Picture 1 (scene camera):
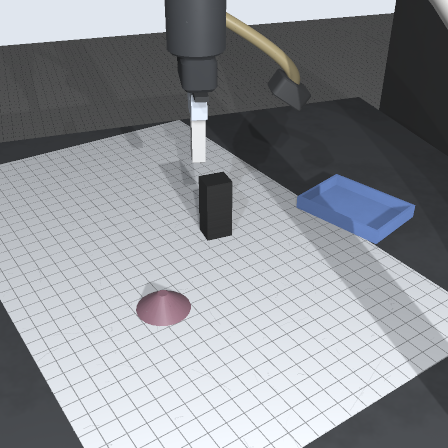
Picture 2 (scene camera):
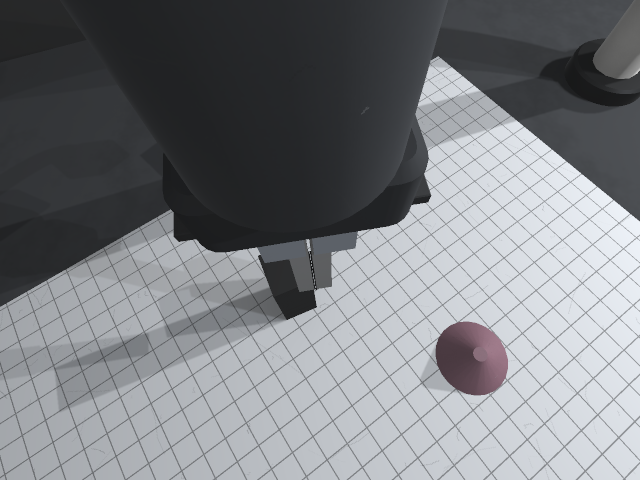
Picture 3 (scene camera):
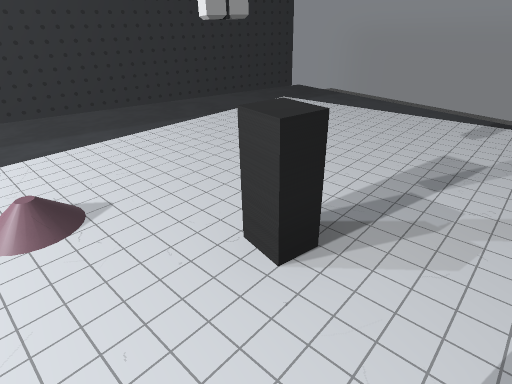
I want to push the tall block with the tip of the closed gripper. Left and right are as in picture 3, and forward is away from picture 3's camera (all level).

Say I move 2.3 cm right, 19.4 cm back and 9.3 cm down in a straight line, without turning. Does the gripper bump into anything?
No
